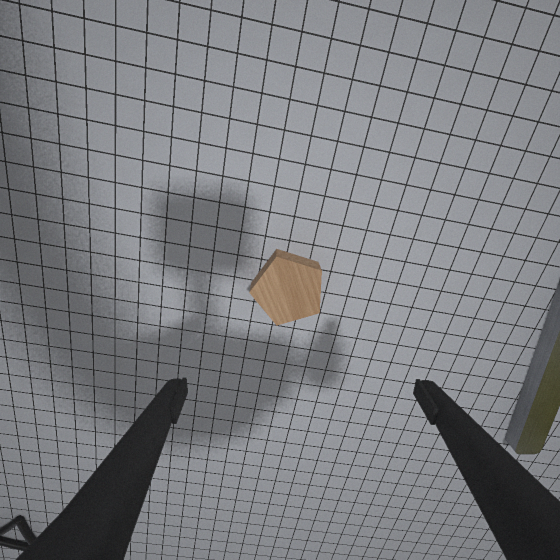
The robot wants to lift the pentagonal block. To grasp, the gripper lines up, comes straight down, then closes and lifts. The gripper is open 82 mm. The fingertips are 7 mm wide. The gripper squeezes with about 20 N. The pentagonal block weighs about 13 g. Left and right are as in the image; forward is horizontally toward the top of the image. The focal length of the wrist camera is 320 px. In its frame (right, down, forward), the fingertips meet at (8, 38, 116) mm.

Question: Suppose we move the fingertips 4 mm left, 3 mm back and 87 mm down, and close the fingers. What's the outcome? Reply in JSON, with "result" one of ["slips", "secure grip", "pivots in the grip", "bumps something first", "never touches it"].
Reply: {"result": "secure grip"}

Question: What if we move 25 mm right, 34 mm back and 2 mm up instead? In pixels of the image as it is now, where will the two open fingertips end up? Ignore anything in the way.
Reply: (259, 457) and (464, 457)

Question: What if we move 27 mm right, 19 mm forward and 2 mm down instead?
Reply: (263, 333) and (497, 335)
